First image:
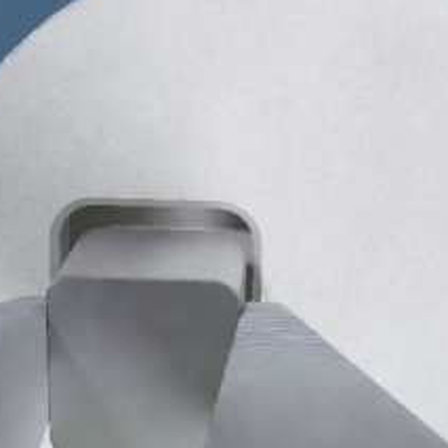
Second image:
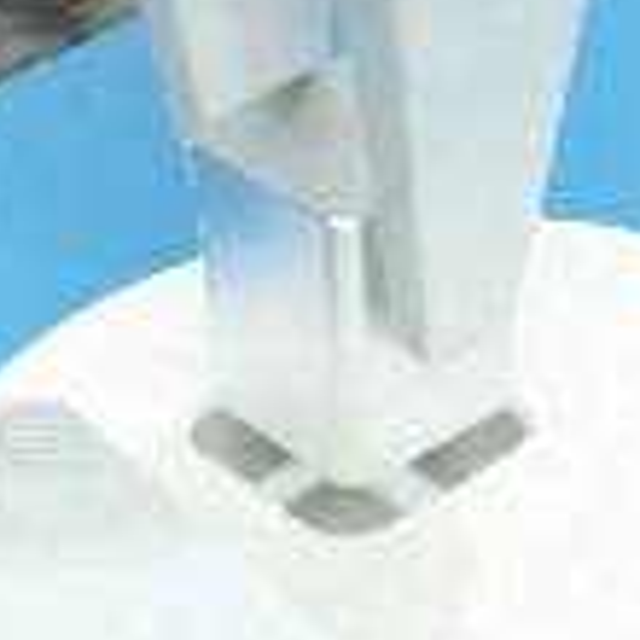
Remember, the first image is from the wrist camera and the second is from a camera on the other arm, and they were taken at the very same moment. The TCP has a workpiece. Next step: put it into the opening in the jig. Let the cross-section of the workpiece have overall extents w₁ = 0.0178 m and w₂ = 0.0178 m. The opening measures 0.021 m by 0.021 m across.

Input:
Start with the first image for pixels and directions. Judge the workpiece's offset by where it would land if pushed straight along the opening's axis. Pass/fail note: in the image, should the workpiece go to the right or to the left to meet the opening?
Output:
To the left

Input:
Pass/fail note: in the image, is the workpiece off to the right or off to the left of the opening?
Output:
Off to the right

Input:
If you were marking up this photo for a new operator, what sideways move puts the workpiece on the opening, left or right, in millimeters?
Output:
Left, 1 mm
